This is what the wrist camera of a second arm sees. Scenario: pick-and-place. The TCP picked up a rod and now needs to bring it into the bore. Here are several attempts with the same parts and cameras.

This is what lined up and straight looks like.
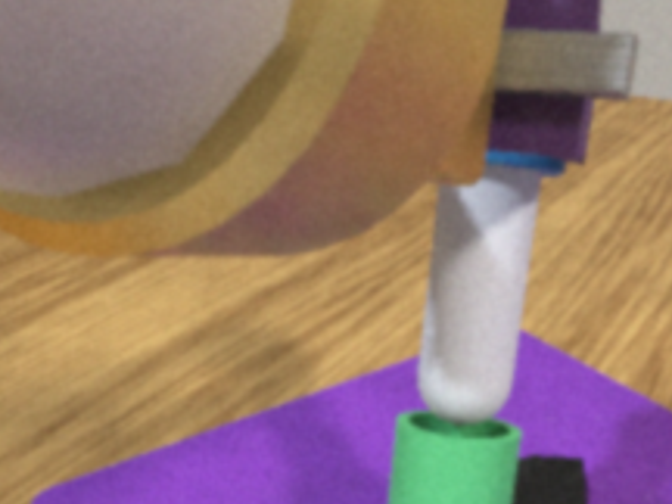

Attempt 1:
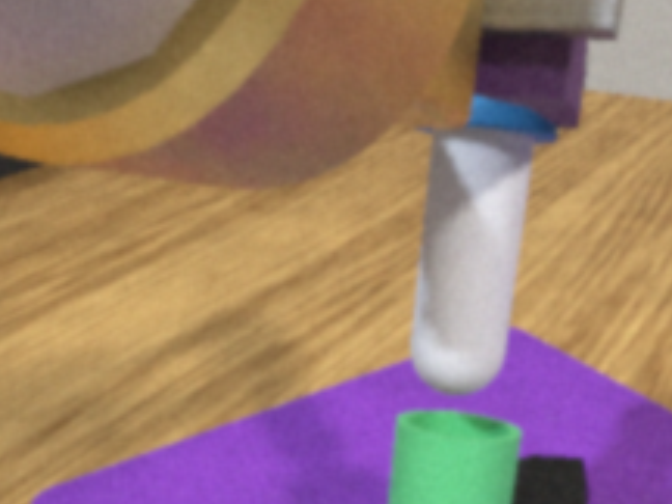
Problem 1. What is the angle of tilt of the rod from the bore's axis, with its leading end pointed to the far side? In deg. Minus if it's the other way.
0
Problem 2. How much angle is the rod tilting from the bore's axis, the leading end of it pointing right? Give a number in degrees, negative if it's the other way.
0
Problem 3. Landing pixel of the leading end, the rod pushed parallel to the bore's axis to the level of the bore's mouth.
(448, 422)

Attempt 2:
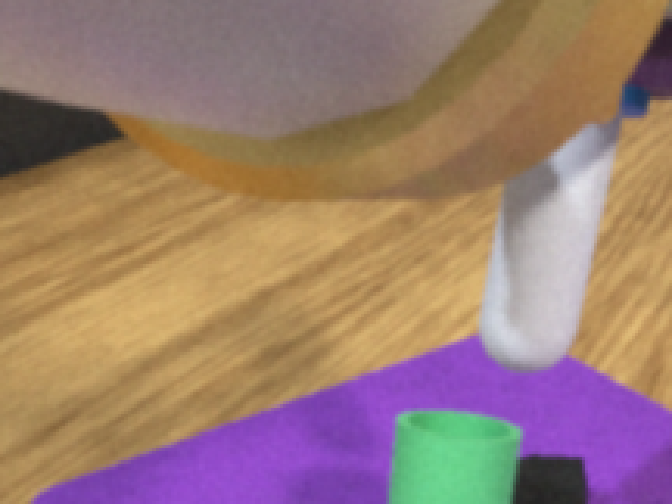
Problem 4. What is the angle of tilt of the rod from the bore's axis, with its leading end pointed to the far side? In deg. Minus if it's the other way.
1
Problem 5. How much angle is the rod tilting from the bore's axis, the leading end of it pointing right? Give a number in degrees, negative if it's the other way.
-3
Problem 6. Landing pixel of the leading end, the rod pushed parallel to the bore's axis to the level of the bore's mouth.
(509, 430)

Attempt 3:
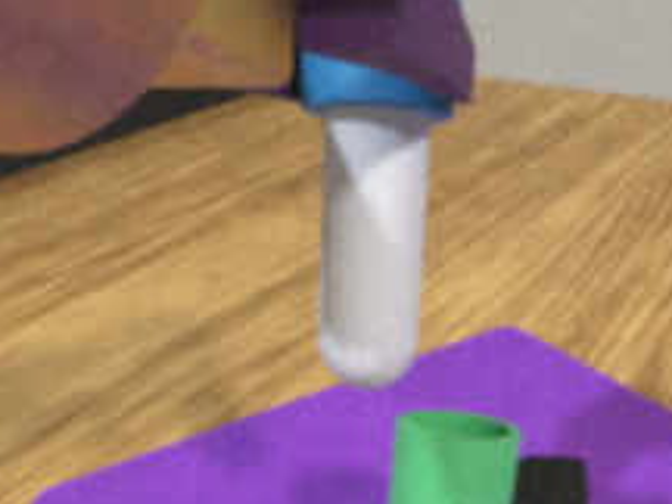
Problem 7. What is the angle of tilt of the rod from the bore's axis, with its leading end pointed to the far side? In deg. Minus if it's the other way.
-1
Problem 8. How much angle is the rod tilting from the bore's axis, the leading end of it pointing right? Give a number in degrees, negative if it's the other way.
3
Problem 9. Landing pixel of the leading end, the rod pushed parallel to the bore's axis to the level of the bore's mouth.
(363, 421)

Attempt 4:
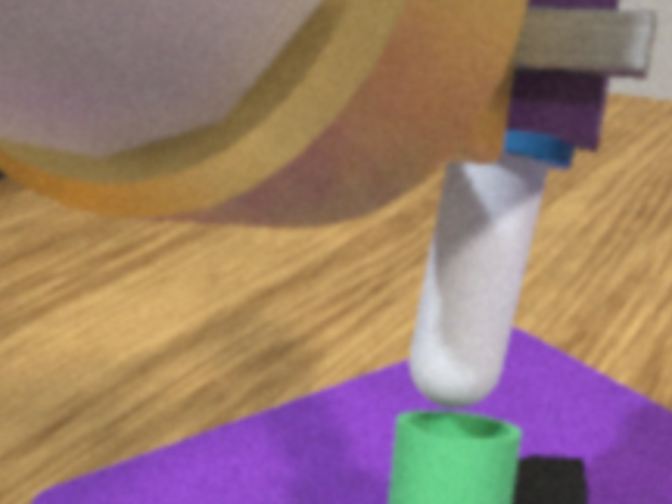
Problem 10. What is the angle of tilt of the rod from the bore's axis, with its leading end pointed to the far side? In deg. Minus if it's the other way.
1
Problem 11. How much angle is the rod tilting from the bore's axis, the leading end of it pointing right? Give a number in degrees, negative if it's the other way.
-5
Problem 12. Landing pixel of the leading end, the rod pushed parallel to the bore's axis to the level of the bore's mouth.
(444, 419)

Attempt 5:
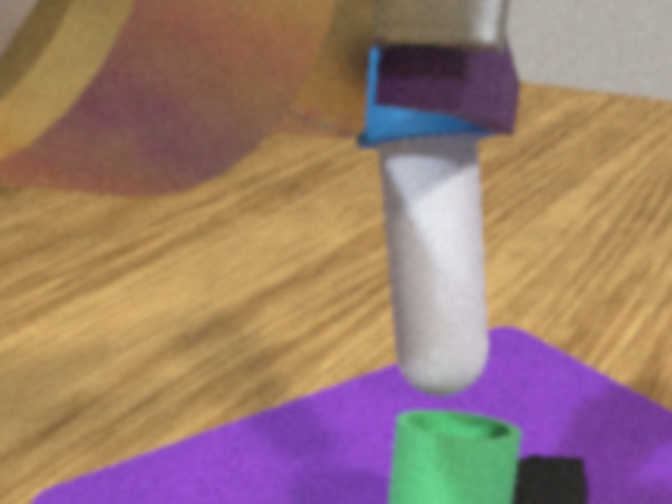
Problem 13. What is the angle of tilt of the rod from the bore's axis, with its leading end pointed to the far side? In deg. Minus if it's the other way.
1
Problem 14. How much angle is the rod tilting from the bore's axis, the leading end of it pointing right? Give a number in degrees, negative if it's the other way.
11
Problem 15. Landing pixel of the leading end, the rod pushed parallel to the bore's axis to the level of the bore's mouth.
(441, 418)

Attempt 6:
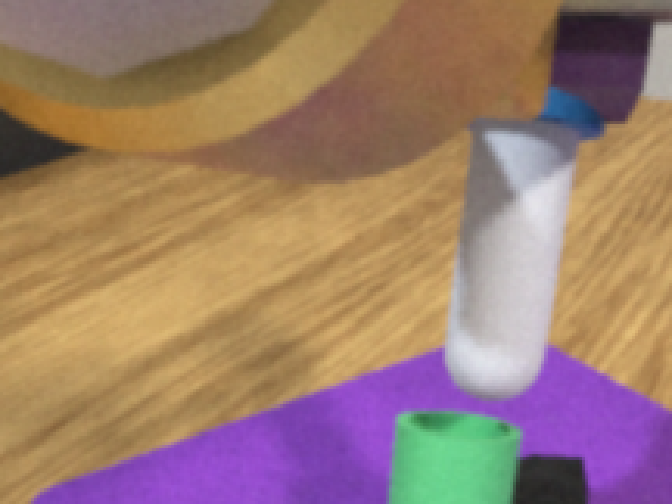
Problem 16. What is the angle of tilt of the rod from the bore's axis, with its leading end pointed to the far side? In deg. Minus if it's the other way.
-2
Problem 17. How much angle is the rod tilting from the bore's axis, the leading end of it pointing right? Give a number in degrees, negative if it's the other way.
0
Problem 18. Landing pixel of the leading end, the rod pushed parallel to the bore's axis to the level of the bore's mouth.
(482, 435)
